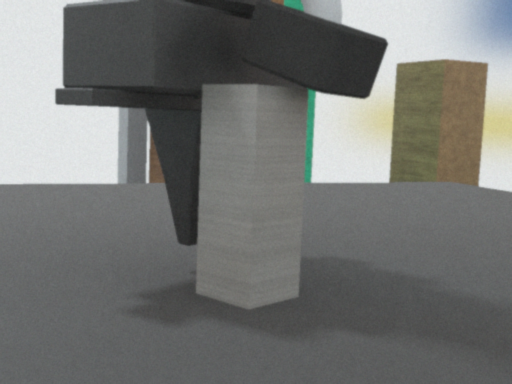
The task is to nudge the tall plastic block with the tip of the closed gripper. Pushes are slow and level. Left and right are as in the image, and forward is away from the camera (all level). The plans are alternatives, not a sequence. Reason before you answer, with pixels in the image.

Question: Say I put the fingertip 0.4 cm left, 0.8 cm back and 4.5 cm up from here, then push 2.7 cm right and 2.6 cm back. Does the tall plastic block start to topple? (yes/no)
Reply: Center of mass: (251, 192)
Path: (181, 139) to (247, 145)
The push is 5.6 cm up, and the edge of the base is 1.4 cm past the center of mass.
Tipping takes table friction over about 0.2, and most tables have more.
Answer: yes

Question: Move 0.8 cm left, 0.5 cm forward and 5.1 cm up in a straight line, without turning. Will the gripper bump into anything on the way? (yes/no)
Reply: Path of the gripper's tip: (189, 244) to (175, 123)
Height above the table: 1.1 cm to 6.2 cm
Nothing is in the way.
Answer: no

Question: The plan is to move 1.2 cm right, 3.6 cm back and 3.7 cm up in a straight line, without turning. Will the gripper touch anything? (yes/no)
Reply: Path of the gripper's tip: (189, 244) to (216, 163)
Height above the table: 1.1 cm to 4.9 cm
After 2.2 cm, a finger hits the tall plastic block at (216, 85).
Answer: yes
